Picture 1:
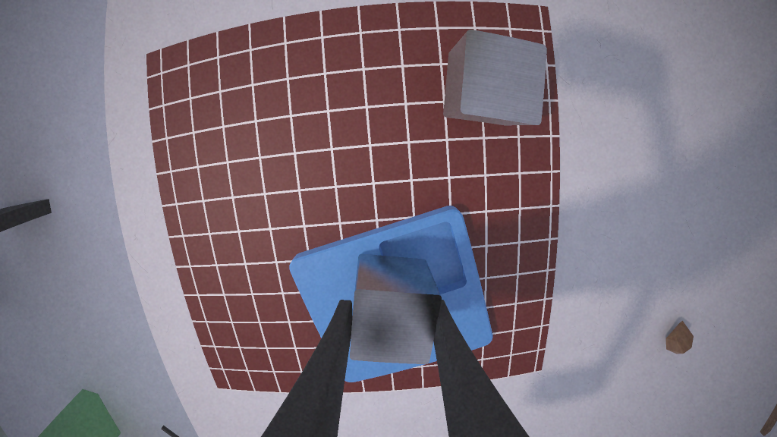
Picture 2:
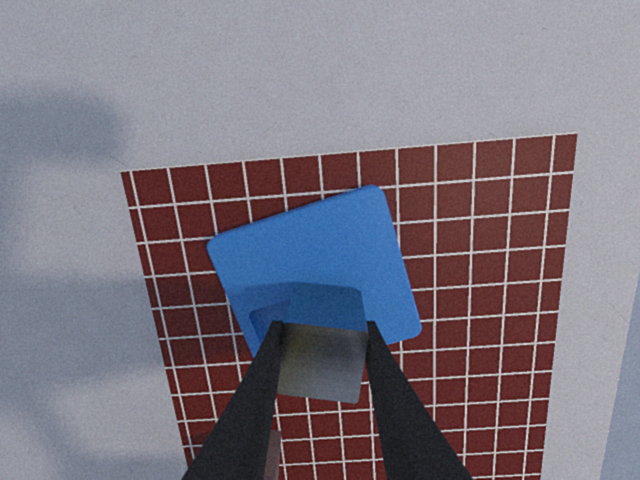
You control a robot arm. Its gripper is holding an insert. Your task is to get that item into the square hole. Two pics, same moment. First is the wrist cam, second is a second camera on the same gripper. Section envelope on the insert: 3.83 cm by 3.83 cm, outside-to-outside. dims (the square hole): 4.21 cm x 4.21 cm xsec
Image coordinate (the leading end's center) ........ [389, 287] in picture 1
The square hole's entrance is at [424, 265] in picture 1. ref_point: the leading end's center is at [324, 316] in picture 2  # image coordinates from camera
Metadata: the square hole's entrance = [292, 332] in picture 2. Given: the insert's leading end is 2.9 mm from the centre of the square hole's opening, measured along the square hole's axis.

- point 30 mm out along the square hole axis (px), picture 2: [286, 362]
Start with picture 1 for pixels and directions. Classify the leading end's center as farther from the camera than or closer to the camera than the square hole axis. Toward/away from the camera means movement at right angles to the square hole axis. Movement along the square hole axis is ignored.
farther
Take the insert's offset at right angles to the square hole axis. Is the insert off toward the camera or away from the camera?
away from the camera
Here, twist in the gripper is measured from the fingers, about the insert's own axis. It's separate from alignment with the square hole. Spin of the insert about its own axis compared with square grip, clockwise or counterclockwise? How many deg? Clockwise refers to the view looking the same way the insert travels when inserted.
6 degrees clockwise
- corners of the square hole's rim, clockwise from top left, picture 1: [377, 243], [449, 220], [467, 285], [400, 306]
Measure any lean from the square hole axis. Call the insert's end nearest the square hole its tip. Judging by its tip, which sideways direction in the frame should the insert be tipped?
Right
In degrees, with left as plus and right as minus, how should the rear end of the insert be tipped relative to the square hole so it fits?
+2°
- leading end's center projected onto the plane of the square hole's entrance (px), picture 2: [324, 314]
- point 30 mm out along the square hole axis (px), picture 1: [430, 288]
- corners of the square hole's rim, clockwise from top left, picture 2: [246, 312], [314, 291], [335, 352], [271, 370]
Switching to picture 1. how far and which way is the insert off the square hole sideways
21.3 mm left
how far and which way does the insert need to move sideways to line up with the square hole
21.3 mm right
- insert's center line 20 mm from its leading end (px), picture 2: [323, 334]
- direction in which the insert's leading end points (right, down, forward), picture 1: [-0.04, -0.24, 0.97]
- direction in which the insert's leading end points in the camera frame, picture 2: [0.04, -0.26, 0.96]
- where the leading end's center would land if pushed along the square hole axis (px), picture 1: [389, 285]
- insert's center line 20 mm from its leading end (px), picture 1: [391, 304]
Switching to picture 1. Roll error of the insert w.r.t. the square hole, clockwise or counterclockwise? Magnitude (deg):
24 degrees clockwise
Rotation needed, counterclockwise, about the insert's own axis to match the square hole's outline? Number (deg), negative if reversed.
24
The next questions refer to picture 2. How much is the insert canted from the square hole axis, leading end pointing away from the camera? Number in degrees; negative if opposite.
-1
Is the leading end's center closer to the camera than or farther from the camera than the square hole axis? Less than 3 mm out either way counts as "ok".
closer
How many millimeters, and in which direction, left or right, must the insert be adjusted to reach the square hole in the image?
18.6 mm, left
